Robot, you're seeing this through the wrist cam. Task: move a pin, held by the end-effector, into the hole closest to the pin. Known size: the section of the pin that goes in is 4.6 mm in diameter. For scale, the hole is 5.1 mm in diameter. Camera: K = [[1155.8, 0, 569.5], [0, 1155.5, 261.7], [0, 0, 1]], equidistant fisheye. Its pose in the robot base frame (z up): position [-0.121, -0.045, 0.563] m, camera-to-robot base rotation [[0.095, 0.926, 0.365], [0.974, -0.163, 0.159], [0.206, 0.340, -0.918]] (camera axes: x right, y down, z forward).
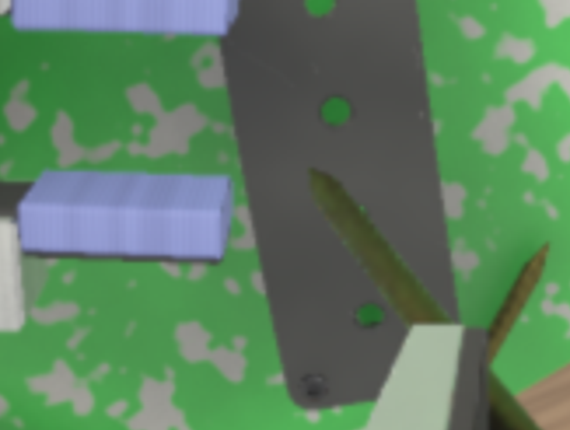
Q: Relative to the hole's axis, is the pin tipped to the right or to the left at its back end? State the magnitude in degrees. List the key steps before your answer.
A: Tip at (310, 169)
50 mm back along its center line: (454, 356)
If it were straight, that would be at (307, 298)
The difference has a component of 144.0 px to the right
At about 9.38 px/mm, that's 144.0 / 9.38 = 15.4 mm
Its back end leans asin(15.4 / 50) = 18° that way, so its tip points to the left
Final answer: 18° right
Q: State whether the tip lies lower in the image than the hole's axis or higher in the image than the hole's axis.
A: Higher
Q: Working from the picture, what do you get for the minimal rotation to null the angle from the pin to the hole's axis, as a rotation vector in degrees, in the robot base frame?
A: [17, -13, 0]
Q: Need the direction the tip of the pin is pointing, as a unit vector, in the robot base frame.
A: [-0.22, -0.29, -0.93]
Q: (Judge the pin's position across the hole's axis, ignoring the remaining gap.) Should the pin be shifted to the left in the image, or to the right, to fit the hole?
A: It should be shifted to the right.
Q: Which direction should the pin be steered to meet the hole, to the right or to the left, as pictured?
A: It should be steered to the right.
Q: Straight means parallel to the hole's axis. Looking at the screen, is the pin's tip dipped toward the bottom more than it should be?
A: No
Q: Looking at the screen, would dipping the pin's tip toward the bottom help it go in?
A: Yes
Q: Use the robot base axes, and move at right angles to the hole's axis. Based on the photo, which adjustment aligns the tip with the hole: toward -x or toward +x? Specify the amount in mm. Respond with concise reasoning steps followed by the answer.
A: Move to the right ≈ 4.3 mm, along [0.10, 1.00, 0.00]
Move toward the bottom of the picture ≈ 1.4 mm, along [1.00, -0.10, 0.00]
x: 4.3 × 0.1 + 1.4 × 1.0 = 1.8 mm
Final answer: 1.8 mm +x
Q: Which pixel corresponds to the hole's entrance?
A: (336, 112)
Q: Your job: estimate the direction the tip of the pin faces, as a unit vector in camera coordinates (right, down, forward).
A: [-0.49, -0.47, 0.73]
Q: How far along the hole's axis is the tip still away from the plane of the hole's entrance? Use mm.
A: Unclear when looking along the axis: probably 26 to 47 mm. A side view would settle it.
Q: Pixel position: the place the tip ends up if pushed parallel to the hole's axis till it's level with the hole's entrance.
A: (312, 107)
